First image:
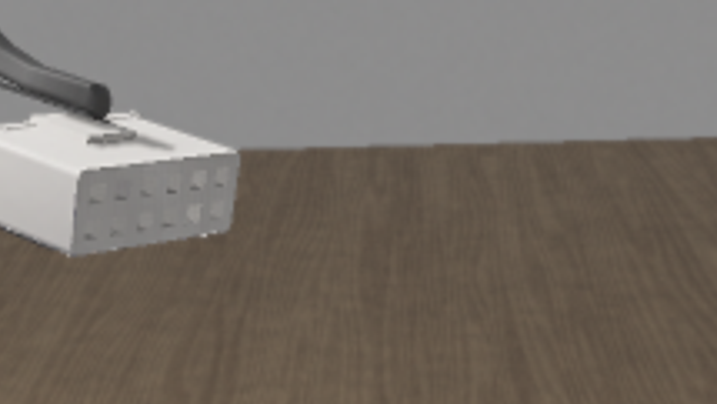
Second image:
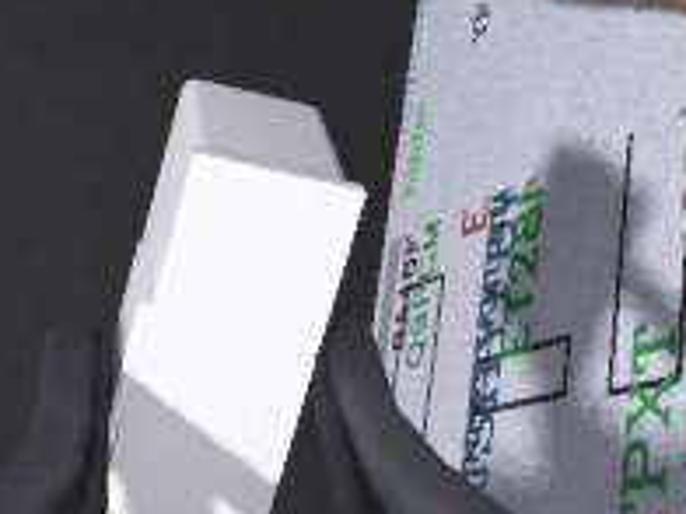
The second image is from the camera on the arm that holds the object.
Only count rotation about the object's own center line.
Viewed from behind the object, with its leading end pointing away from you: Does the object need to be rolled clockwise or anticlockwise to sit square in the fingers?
Anticlockwise
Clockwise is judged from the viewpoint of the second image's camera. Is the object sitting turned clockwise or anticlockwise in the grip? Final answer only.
Clockwise
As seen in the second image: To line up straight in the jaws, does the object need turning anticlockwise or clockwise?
Anticlockwise
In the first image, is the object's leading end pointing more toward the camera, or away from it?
Toward
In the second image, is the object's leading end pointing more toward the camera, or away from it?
Away
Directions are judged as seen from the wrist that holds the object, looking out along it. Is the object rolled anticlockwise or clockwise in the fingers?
Clockwise
